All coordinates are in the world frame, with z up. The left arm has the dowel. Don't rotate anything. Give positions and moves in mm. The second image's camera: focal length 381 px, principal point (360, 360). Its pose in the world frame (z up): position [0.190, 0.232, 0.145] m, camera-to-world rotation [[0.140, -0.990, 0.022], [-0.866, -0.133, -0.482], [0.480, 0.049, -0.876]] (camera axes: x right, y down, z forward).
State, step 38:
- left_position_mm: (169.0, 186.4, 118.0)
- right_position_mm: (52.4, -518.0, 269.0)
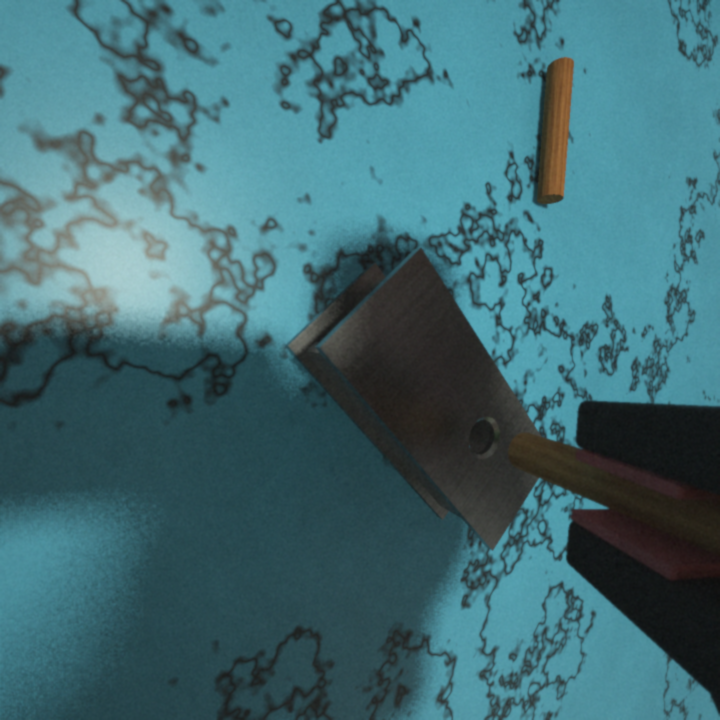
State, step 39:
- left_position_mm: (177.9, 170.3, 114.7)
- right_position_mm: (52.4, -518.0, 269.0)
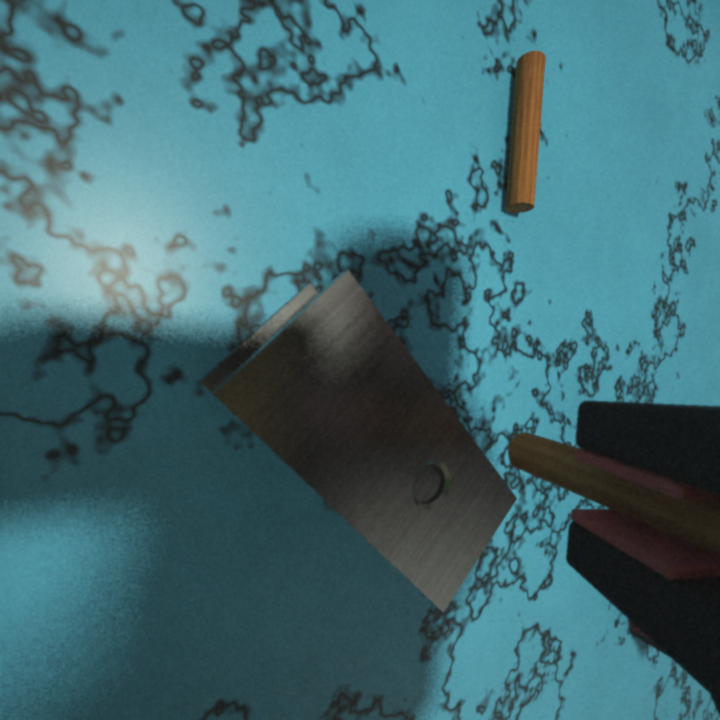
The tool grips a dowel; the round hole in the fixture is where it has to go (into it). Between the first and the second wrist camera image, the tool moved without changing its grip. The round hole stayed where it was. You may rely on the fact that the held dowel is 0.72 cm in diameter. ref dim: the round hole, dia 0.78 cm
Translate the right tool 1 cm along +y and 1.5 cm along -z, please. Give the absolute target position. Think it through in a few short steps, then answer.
Now at (52.4, -518.0, 269.0)
Move by (0.0, 10.0, -15.0)
x: 52.4 + 0.0 = 52.4
y: -518.0 + 10.0 = -508.0
z: 269.0 - 15.0 = 254.0
=> (52.4, -508.0, 254.0)
